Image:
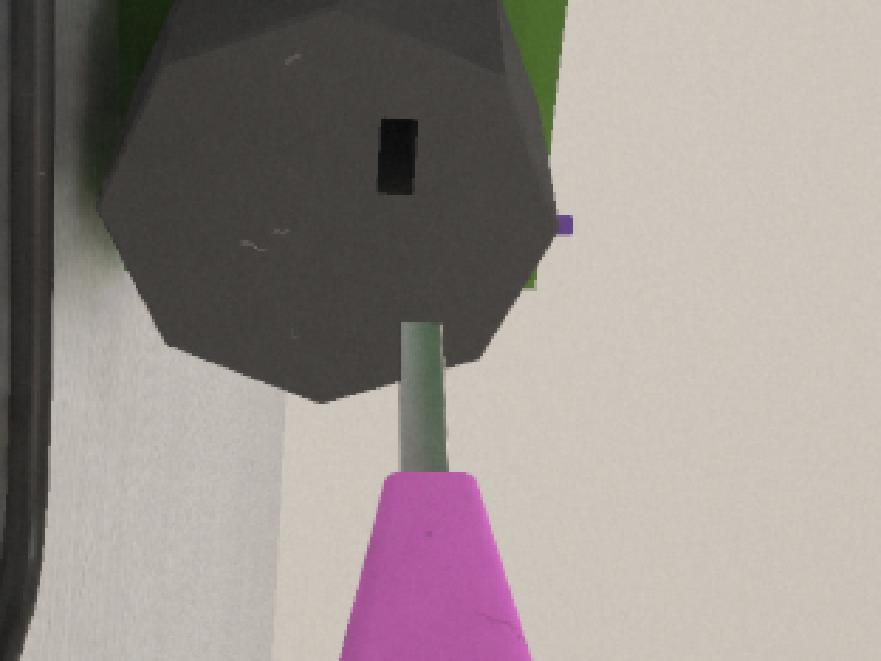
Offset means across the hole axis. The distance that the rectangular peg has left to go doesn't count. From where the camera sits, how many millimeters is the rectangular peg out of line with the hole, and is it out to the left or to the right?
2 mm, to the right
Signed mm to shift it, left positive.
2 mm
